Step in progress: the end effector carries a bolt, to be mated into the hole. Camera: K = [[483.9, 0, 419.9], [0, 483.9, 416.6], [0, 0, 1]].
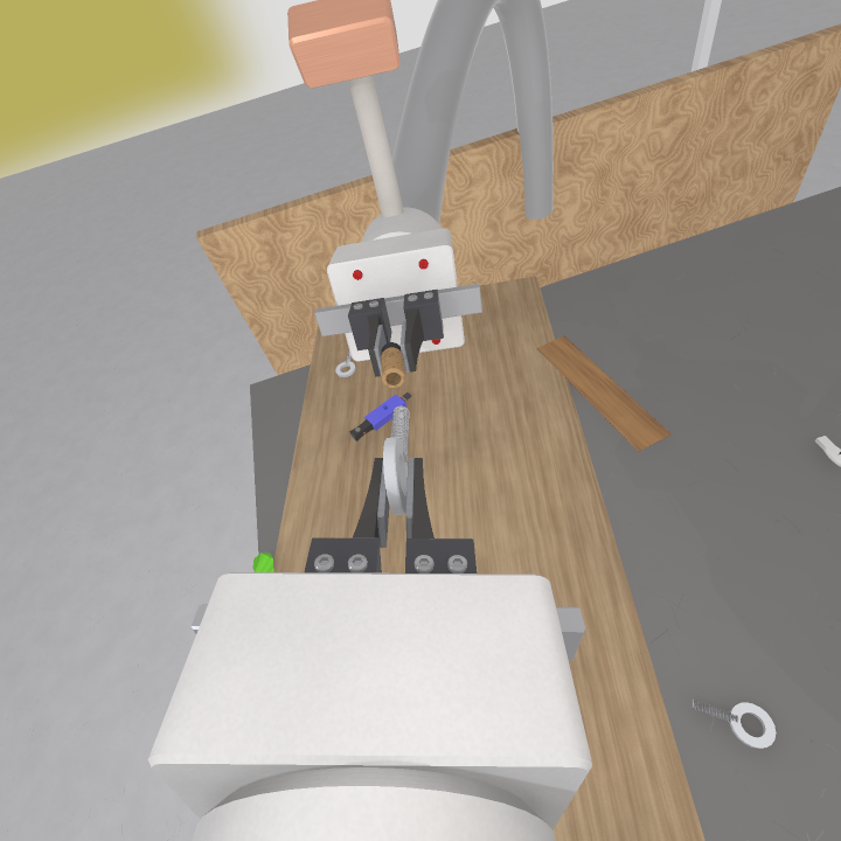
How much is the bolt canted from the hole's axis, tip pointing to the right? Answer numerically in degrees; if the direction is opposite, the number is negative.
+5
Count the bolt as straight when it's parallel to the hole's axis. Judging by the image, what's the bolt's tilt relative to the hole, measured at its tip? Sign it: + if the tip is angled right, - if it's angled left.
5°
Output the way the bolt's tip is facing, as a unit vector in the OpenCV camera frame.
[0.01, -0.61, 0.79]
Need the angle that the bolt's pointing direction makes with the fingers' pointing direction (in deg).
0°
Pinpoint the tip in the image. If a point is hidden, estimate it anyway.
[401, 412]
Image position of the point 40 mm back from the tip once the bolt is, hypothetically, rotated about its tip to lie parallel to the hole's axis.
[407, 488]
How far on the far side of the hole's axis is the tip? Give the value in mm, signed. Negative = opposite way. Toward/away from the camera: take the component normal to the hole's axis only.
-1
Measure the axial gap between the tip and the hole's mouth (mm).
25 mm
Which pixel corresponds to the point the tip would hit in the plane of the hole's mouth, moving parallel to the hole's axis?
[398, 376]
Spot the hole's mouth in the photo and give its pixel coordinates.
[393, 378]
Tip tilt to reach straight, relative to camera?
2° away from the camera.
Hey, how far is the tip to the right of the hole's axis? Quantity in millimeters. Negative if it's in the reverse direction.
+2
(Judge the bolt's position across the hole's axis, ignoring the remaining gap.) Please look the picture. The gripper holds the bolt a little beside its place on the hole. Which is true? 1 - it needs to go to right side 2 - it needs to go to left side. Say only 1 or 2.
2
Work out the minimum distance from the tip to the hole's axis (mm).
2 mm
